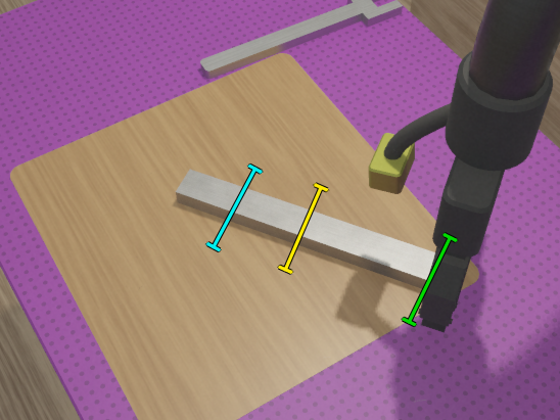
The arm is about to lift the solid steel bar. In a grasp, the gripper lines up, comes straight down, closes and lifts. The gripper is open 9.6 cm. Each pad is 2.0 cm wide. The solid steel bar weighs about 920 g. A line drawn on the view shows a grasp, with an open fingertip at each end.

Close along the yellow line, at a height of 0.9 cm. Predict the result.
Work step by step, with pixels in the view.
Open fingertips: (285, 269) and (321, 187)
Way in: clear.
The fingers overlap it by 0.7 cm from their tips.
Width at the pads: 3.0 cm
Once gripped, the pads press on it head-on.
Weight: about 920 g
Center of mass: (303, 227), 0.1 cm horizontally from the middle of where it's gripped
The pads can hold that.
Answer: It's held firmly, and lifts cleanly.
